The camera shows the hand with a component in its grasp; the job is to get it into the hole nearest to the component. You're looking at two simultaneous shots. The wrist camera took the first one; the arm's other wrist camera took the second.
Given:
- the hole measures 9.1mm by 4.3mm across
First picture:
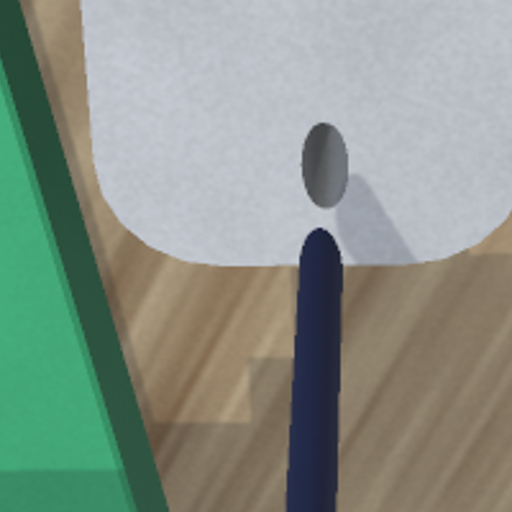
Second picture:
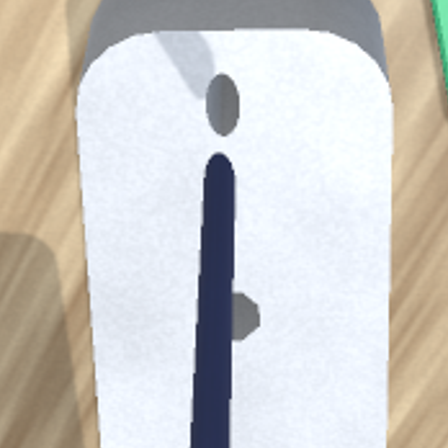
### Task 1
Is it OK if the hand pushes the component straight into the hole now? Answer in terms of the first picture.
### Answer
Yes. It's lined up and straight, so push it straight in.
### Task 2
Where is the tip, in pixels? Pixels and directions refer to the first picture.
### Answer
(321, 269)
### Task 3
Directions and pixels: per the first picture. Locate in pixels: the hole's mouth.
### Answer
(325, 166)
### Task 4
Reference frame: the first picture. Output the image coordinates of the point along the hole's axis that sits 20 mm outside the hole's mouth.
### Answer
(320, 282)
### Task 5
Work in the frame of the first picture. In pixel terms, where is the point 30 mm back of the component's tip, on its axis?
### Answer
(312, 484)
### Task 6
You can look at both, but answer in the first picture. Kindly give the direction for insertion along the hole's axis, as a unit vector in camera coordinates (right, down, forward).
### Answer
[0.06, -0.44, 0.89]
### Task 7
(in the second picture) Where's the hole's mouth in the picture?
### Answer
(222, 105)
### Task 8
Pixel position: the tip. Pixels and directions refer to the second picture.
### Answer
(219, 182)
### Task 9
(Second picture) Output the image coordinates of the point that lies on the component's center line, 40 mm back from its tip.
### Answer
(211, 405)
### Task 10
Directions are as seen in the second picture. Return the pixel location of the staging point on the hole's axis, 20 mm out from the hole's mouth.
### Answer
(219, 191)
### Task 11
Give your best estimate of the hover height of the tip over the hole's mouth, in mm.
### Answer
18.1 mm
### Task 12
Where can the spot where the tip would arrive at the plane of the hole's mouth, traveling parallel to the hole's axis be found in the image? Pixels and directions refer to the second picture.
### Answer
(222, 105)
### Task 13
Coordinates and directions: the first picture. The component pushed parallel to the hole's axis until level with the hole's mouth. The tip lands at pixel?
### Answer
(325, 165)
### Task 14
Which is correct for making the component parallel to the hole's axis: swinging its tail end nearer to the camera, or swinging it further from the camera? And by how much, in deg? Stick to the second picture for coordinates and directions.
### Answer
0.0°
